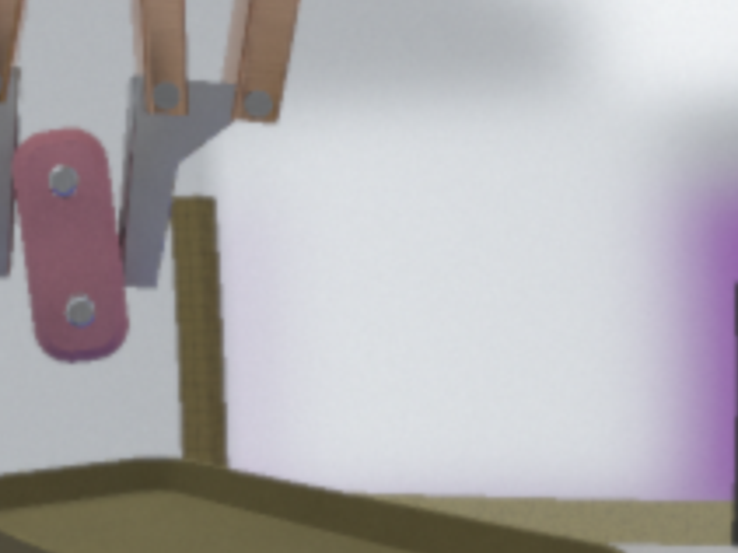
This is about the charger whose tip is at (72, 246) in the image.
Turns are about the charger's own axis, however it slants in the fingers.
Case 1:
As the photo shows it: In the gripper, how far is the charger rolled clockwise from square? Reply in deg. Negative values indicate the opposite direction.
-11.2
